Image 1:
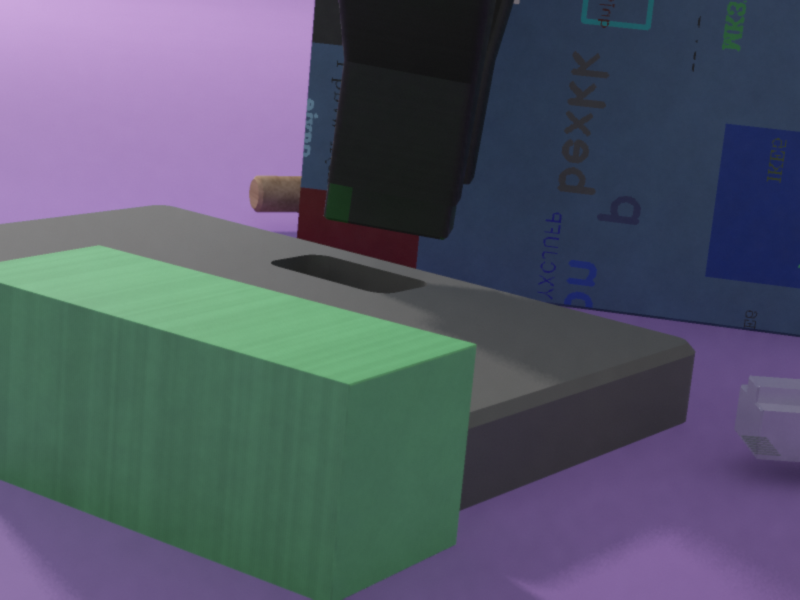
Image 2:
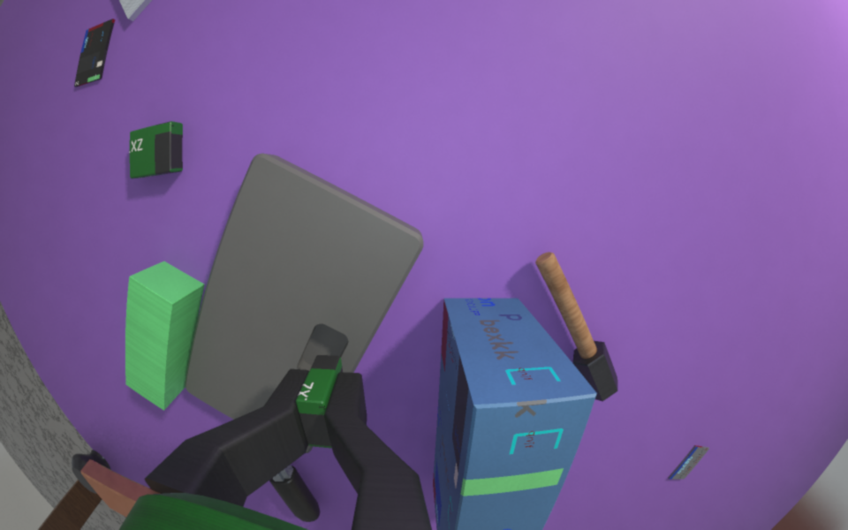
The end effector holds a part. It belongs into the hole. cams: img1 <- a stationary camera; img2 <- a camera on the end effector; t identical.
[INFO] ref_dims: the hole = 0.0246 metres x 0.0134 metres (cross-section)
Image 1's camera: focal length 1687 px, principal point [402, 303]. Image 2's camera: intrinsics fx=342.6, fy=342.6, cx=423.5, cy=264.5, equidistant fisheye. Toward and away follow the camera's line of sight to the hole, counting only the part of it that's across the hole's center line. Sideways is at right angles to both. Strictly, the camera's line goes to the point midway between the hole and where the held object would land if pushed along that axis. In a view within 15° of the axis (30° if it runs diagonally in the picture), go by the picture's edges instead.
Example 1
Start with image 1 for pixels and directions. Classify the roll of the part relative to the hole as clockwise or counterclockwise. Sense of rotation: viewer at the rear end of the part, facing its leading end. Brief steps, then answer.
Across its leading end, its midline runs from [330, 214] to [447, 234]
Matched to the hole, that would run from [343, 209] to [435, 239]
So it's rolled about 29° counterclockwise
Answer: counterclockwise
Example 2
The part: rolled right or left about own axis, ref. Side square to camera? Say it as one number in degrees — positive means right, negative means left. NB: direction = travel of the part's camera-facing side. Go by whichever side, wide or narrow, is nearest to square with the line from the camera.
-8
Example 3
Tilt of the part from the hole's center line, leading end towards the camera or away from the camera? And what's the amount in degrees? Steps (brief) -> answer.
If it were straight, the part would be seen about 79° from end-on
It's seen about 77° from end-on
Its rear end leans 79 - 77 = 2° towards the camera, so its leading end points away from the camera
Answer: 2 deg away
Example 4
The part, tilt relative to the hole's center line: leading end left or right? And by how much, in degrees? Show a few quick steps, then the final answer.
Leading end at [388, 224]
10 mm back along its center line: [397, 163]
If it were straight, that would be at [394, 162]
The difference has a component of 3.4 px right
At about 6.36 px/mm, that's 3.4 / 6.36 = 0.5 mm
Its rear end leans asin(0.5 / 10) = 3° that way, so its leading end points left
Answer: 3 deg left
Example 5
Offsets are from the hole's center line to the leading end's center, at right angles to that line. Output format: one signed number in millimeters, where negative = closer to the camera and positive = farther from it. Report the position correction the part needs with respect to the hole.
-4.1
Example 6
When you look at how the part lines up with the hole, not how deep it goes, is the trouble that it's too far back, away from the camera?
Yes
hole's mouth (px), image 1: [348, 273]
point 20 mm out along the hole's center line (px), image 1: [358, 147]
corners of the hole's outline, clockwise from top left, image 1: [262, 262], [317, 252], [436, 284], [382, 295]
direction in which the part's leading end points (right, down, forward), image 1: [-0.14, 0.95, 0.27]
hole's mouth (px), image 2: [321, 355]
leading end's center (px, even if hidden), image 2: [332, 378]
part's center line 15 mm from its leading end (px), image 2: [322, 405]
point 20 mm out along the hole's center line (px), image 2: [307, 385]
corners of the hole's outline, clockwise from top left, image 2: [317, 320], [351, 337], [326, 386], [294, 371]
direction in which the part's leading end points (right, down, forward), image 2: [-0.01, -0.31, 0.95]
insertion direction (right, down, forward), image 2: [-0.04, -0.25, 0.97]
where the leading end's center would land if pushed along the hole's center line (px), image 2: [336, 367]
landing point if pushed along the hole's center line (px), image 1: [384, 270]
